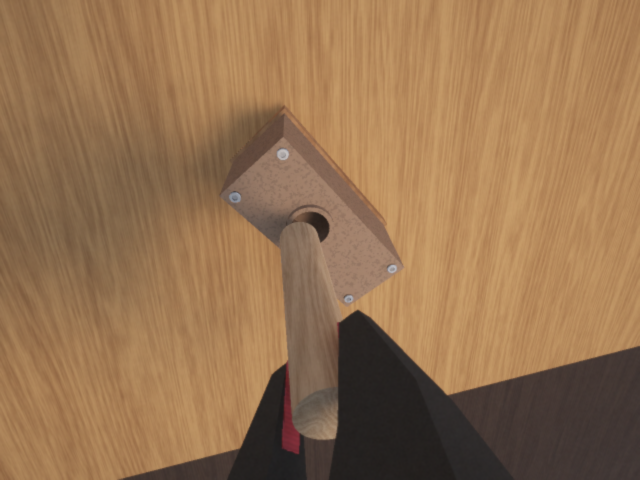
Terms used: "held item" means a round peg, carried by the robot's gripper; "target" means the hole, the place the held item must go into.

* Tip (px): [299, 239]
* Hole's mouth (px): [310, 229]
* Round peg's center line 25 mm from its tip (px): [303, 264]
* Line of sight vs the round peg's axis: 27°
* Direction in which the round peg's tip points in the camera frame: [-0.14, -0.44, 0.89]
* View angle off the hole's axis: 30°
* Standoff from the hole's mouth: 5.0 mm
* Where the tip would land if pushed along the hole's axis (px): [298, 234]
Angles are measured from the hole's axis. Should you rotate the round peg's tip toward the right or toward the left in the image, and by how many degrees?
Toward the right, 3°
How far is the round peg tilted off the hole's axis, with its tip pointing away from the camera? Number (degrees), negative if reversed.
4
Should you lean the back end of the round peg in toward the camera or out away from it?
away
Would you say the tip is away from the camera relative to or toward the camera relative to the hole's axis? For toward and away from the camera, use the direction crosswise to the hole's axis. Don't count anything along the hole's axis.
Away
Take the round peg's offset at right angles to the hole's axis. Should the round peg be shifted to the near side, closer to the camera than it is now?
Yes
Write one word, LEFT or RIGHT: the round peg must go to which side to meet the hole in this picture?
RIGHT
